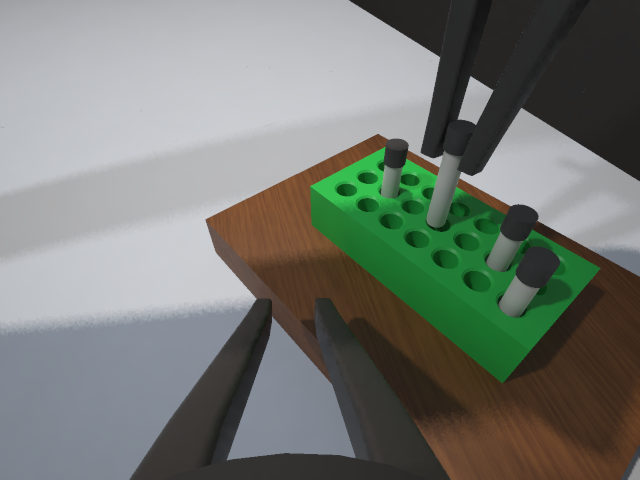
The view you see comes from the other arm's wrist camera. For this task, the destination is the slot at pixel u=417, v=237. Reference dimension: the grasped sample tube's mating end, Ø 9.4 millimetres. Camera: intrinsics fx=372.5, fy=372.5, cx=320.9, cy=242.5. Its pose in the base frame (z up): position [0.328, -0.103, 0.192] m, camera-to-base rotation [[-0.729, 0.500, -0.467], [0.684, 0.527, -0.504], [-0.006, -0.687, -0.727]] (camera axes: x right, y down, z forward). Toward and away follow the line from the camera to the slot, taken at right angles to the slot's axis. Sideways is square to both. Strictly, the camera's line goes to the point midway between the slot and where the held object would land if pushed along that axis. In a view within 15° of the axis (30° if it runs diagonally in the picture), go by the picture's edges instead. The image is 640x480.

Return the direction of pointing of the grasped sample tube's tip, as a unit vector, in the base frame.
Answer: [0.02, 0.01, -1.00]
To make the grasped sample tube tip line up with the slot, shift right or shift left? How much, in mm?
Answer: Left, 6.1 mm
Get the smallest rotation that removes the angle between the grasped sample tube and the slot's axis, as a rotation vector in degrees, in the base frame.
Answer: [-1, 1, 0]
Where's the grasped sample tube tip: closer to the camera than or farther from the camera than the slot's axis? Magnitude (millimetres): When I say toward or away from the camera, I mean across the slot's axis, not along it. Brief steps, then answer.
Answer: Tip at [435, 221], slot at [417, 237]
Gap along the axis ≈ 1.1 mm
Pushed straight in, it lands at [434, 223]
Its miss has a component of 18.0 px farther from the camera
Scale that way ≈ 1.37 px/mm
Offset = 18.0 / 1.37 = 13.1 mm
Answer: Farther, 13.1 mm
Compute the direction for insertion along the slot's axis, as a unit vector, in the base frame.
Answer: [0.00, 0.00, -1.00]
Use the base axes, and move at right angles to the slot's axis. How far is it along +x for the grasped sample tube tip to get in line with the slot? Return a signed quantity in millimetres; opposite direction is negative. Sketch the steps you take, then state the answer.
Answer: Move right ≈ -6.1 mm, along [-0.43, 0.90, 0.00]
Move farther from the camera ≈ -13.1 mm, along [-0.90, -0.43, 0.00]
x: -6.1 × -0.43 + -13.1 × -0.9 = 14.4 mm
Answer: 14.4
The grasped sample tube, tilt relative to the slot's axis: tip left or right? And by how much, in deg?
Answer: 0 degrees
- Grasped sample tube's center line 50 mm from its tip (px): [461, 130]
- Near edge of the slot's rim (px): [415, 245]
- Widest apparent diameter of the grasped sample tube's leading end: 17 px
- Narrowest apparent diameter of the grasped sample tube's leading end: 11 px
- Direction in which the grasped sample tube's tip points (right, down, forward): [0.00, 0.70, 0.71]
